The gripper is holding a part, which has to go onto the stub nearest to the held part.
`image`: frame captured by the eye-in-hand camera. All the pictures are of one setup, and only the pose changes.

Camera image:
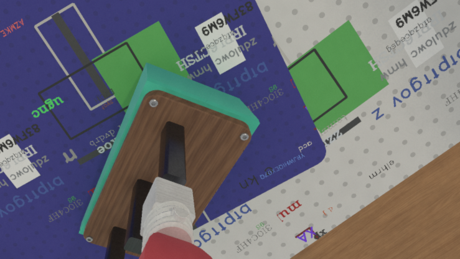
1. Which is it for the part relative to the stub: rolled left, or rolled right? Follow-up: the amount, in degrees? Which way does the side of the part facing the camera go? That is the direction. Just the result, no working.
left, 1°
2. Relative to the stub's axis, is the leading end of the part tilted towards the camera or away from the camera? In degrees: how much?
away, 9°
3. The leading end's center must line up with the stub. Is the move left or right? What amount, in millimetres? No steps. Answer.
right, 1.9 mm
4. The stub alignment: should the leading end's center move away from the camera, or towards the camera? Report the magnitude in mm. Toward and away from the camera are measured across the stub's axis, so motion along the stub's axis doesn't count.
away, 0.6 mm
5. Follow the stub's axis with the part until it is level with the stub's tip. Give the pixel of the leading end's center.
(167, 183)

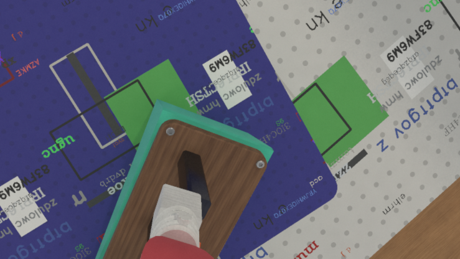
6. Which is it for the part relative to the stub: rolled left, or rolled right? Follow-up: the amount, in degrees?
left, 6°
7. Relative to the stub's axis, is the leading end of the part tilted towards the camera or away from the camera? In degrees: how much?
away, 3°
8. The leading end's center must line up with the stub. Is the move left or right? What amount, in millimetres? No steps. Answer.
right, 8.7 mm
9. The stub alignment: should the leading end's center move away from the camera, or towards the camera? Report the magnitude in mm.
away, 5.2 mm
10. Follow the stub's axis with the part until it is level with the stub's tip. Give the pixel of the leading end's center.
(176, 200)
